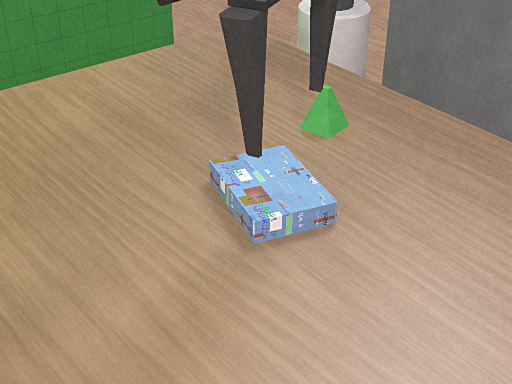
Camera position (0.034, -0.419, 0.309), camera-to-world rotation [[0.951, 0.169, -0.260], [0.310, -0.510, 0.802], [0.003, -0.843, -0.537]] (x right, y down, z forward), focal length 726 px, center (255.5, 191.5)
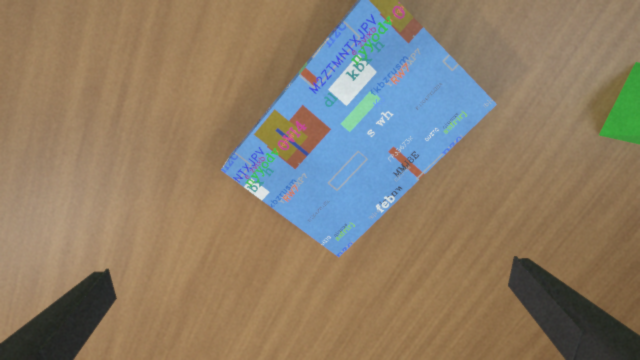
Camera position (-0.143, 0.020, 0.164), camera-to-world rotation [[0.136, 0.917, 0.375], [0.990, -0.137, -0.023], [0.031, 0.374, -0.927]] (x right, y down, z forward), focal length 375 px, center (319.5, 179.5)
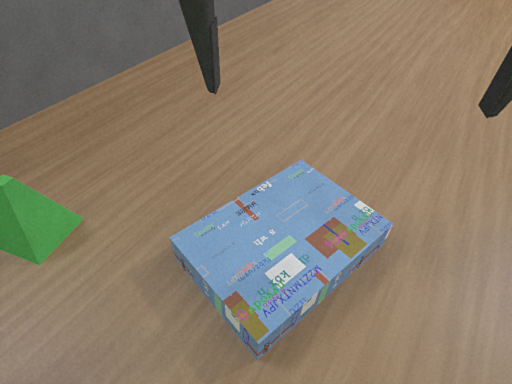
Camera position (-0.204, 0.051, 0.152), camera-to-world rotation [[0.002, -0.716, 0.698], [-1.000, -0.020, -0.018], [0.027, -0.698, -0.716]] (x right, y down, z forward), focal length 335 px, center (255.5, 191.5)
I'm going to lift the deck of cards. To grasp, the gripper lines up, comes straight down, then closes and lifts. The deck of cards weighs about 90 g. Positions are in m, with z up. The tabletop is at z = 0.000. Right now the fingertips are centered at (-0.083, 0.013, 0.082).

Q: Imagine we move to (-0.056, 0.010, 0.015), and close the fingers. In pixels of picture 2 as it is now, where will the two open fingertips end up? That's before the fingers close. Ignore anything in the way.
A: (197, 237) and (427, 231)

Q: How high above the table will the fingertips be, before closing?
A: 0.015 m

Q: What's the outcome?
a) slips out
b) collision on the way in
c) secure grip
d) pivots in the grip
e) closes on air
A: a
